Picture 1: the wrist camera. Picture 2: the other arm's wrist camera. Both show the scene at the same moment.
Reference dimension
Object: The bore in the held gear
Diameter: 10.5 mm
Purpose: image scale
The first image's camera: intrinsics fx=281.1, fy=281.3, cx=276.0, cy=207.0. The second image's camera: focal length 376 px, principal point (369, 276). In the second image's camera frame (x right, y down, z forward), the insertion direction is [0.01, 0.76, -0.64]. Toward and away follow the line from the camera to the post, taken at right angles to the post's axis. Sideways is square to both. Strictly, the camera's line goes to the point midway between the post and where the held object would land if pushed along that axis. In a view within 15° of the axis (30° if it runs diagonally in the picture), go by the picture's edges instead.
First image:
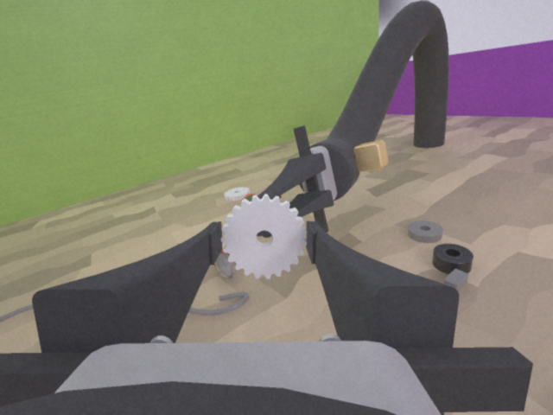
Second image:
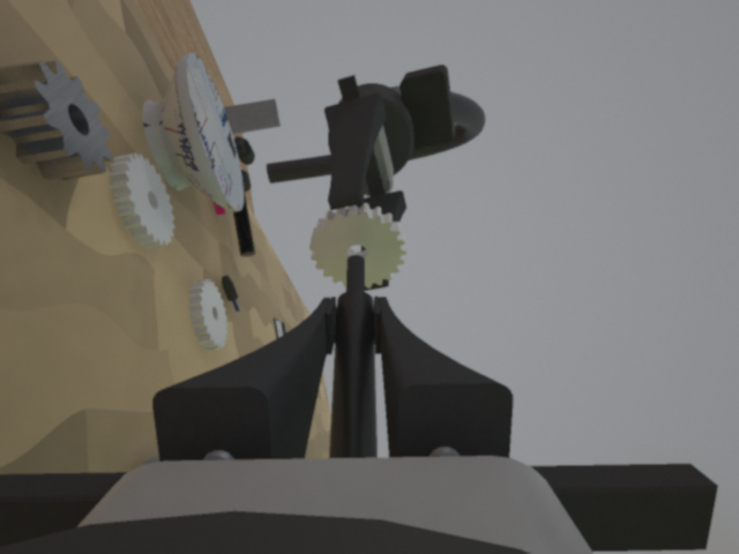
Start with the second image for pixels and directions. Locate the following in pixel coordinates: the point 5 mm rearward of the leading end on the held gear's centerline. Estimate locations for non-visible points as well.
(358, 247)

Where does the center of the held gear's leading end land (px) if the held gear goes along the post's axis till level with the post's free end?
(357, 262)

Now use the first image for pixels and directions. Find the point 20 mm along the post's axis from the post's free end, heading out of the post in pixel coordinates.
(272, 241)

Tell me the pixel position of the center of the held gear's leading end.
(264, 235)

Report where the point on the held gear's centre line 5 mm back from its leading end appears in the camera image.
(264, 237)

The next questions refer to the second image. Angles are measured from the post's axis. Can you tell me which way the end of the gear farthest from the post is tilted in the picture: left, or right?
Right

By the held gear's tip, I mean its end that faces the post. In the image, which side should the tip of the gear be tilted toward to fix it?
Right

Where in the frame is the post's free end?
(356, 258)

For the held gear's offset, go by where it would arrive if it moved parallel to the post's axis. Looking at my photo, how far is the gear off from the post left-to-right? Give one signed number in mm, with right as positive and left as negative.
+1 mm

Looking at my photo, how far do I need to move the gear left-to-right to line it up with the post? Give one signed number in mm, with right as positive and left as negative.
-1 mm

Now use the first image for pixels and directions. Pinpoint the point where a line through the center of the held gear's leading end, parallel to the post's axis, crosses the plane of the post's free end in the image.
(263, 232)

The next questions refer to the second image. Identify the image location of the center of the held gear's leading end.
(357, 253)

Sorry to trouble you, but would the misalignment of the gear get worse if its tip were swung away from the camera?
No

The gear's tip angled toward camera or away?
toward

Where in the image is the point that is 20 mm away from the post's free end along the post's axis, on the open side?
(356, 231)

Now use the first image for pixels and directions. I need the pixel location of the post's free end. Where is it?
(267, 231)

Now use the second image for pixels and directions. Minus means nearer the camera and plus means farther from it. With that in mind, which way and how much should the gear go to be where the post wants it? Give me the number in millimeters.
-3 mm
